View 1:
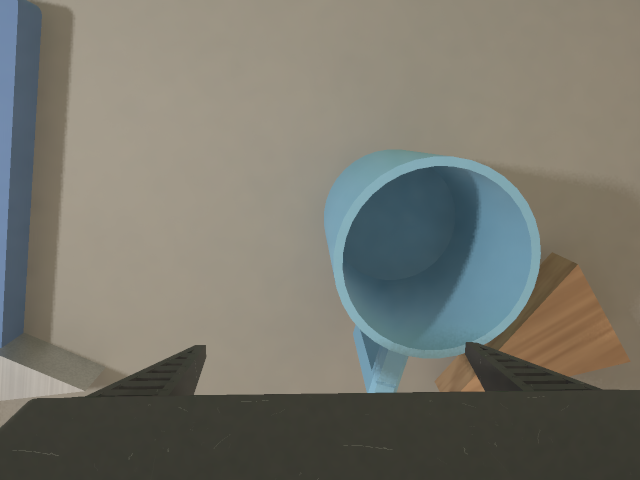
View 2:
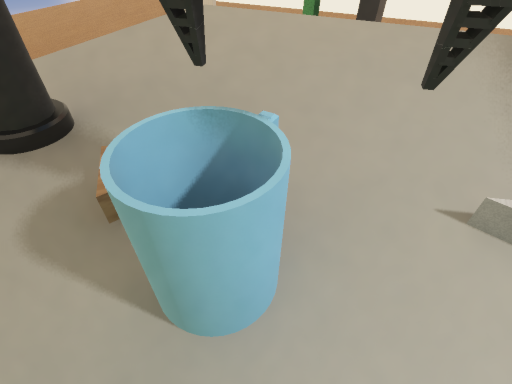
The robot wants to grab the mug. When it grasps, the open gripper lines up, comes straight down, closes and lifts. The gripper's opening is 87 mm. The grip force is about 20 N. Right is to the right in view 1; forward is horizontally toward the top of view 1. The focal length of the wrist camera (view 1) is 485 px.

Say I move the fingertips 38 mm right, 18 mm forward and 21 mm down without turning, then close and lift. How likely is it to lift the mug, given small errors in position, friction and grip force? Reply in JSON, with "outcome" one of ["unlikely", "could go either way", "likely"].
{"outcome": "unlikely"}
